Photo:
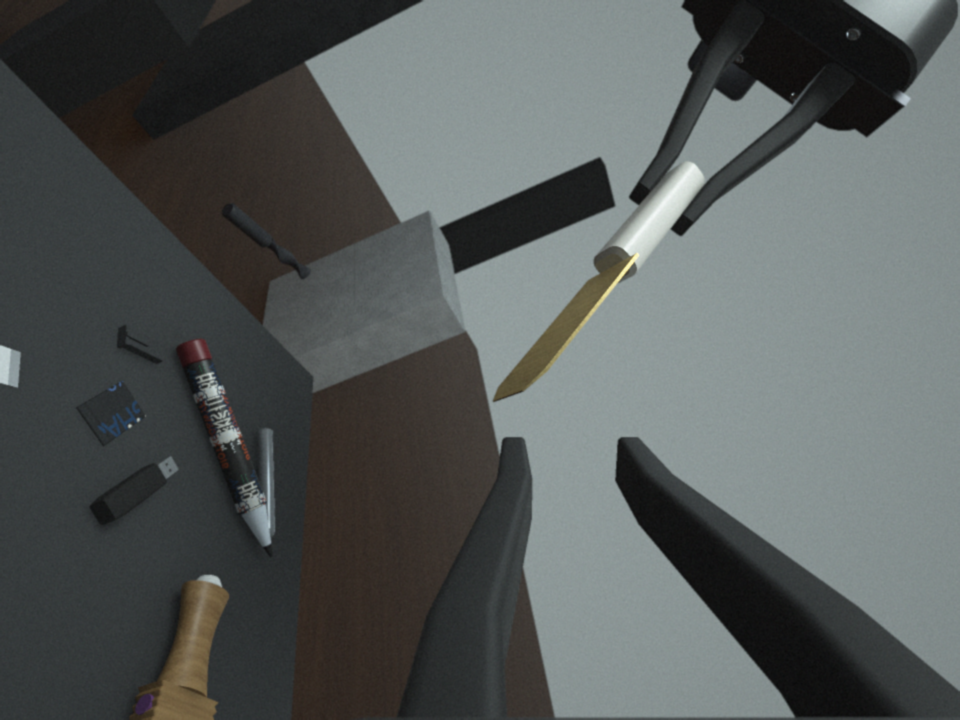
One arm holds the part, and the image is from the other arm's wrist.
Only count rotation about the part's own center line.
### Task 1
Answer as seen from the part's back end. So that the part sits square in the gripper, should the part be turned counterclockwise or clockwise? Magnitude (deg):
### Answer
clockwise, 18 degrees
